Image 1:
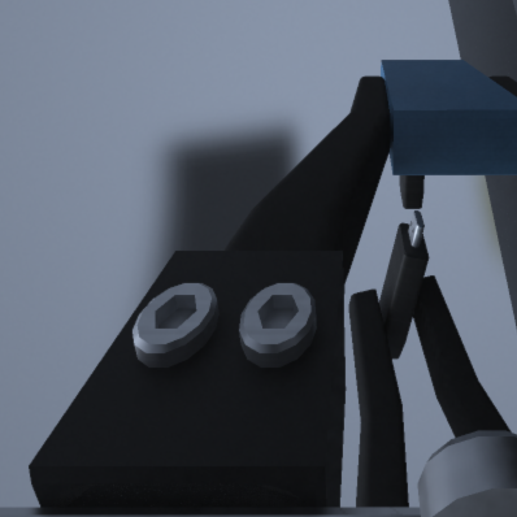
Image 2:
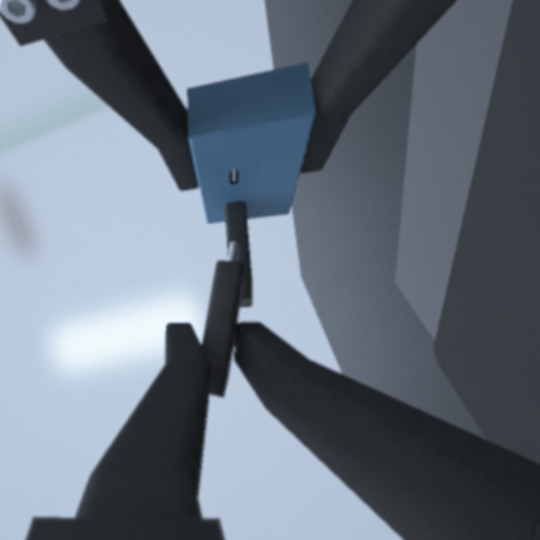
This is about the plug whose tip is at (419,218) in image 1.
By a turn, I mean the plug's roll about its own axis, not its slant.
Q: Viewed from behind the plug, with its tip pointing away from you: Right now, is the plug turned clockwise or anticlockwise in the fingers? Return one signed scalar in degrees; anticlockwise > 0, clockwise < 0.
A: 15
